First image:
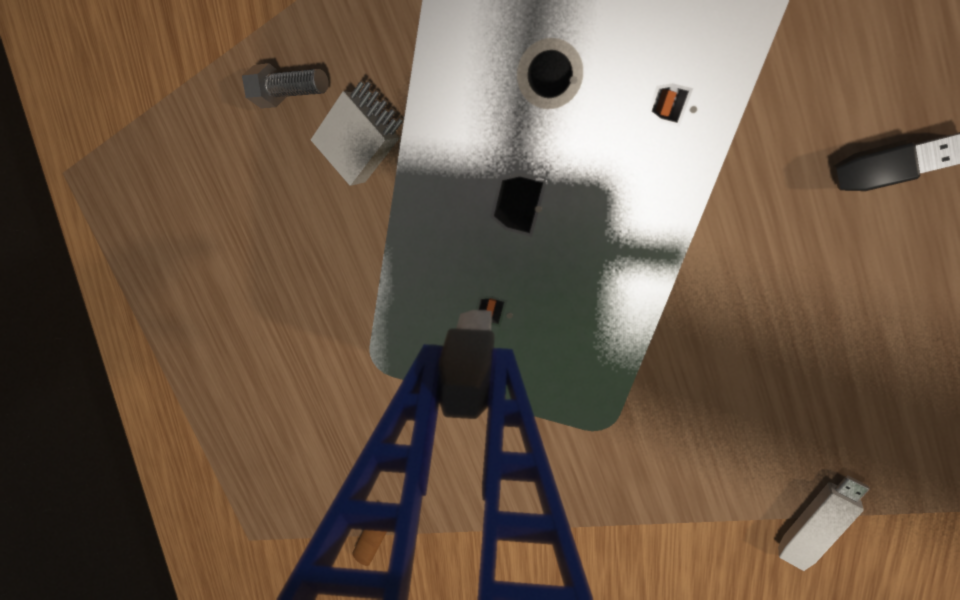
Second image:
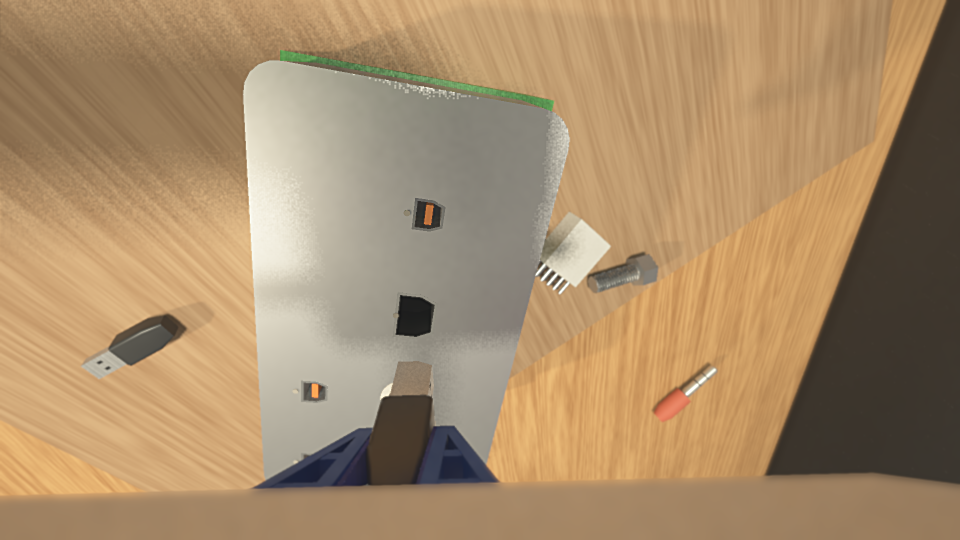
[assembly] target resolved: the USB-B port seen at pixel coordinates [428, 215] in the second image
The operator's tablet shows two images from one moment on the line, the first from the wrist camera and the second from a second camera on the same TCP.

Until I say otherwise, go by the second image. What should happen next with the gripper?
Tilt the held plug's back end 4 degrees right, pivoting on its tip. Turn it 12 degrees clockwise, as seen from its back end. Shift the held plug 20.2 mm to the near side. Then guide it straight in.
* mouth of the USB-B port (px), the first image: (490, 310)
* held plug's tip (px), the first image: (475, 325)
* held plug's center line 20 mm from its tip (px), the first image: (466, 370)
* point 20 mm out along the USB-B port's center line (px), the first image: (480, 337)
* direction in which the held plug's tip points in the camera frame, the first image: [0.08, -0.42, 0.91]
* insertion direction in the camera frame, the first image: [0.15, -0.40, 0.90]
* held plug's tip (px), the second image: (416, 375)
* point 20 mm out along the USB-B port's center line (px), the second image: (427, 239)
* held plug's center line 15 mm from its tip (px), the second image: (407, 426)
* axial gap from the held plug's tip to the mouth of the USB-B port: 51.1 mm
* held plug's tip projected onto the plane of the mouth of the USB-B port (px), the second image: (423, 273)
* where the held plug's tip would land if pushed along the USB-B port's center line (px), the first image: (501, 254)
